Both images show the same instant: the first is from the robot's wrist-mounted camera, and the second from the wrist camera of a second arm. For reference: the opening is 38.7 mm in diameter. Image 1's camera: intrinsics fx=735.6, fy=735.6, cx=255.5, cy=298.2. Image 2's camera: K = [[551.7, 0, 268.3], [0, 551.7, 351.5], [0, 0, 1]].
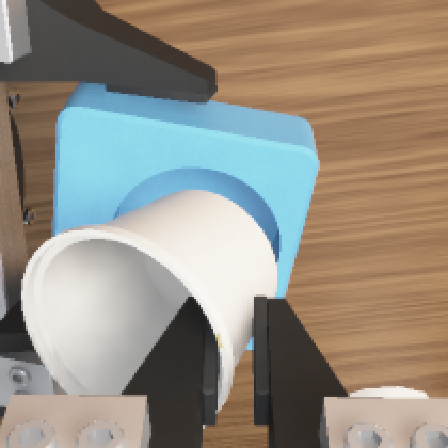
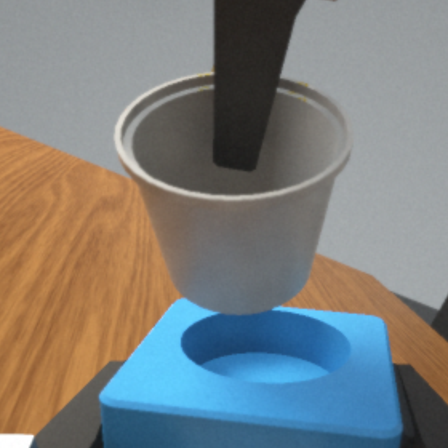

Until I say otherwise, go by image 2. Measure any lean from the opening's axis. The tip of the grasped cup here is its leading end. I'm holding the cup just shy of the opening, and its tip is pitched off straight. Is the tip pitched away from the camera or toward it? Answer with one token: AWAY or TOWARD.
AWAY
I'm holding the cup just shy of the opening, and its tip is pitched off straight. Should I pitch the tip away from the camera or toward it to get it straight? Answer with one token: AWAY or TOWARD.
TOWARD
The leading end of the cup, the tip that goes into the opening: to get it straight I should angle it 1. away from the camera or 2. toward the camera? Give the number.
2
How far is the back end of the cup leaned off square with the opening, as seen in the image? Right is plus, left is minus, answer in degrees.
-2°
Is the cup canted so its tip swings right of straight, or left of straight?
Right
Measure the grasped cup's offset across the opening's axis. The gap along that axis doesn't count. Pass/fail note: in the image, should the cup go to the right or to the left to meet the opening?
To the right
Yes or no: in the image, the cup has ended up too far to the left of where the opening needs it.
Yes
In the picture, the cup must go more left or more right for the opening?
More right
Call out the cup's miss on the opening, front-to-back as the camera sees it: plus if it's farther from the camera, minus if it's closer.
+3 mm
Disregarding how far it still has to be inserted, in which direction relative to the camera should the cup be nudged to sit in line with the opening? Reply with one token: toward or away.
toward
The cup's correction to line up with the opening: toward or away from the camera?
Toward
